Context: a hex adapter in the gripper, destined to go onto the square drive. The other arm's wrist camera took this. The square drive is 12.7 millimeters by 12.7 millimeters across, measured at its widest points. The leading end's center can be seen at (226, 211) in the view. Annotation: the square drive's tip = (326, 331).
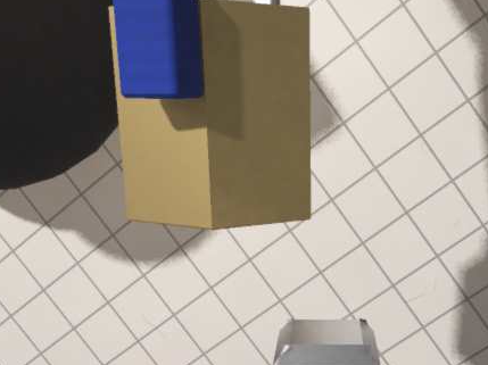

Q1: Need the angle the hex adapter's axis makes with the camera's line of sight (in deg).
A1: 81 degrees
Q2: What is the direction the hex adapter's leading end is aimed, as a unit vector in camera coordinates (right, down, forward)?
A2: [0.00, 0.96, 0.27]
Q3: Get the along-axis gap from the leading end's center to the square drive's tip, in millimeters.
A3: 11 mm
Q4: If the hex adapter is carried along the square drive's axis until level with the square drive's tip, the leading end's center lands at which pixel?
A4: (229, 274)
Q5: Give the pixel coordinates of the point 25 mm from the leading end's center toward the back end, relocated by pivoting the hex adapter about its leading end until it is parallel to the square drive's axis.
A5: (218, 45)
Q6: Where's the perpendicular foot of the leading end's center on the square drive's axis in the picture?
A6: (326, 249)
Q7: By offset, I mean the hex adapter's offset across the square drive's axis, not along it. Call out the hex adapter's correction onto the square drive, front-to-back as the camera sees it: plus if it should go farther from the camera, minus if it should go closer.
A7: -27 mm
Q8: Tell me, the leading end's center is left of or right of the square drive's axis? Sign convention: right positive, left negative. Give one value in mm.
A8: -14
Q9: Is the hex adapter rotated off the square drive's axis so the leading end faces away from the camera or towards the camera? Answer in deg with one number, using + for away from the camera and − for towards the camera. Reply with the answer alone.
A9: -1
